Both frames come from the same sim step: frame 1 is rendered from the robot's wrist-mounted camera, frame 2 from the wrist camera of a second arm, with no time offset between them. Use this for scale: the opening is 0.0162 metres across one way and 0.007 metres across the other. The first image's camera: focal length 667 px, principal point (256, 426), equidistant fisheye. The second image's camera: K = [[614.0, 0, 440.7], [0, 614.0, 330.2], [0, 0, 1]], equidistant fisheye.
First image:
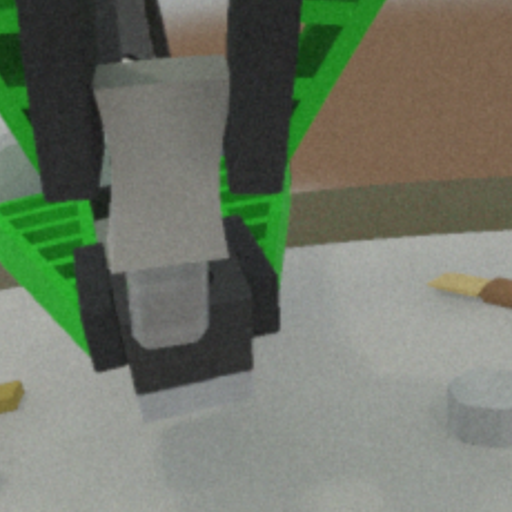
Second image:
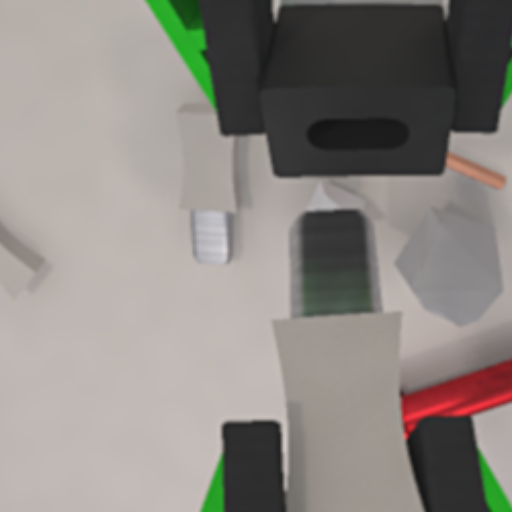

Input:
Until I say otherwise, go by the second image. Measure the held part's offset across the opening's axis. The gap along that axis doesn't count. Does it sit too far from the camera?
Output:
Yes.
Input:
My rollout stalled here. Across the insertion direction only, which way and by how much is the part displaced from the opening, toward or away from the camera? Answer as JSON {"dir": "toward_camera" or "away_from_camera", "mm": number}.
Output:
{"dir": "away_from_camera", "mm": 18.7}
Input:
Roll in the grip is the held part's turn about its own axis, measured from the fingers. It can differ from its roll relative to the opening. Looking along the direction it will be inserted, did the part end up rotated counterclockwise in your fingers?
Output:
Yes
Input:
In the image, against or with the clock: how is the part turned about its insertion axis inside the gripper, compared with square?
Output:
against the clock
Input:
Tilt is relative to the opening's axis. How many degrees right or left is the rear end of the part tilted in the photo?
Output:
4.0° right.
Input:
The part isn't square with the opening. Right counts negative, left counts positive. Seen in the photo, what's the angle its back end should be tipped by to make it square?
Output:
4.0°
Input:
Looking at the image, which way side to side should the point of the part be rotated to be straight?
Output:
Right
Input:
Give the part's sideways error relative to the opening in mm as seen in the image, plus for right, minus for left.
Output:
-3.9 mm
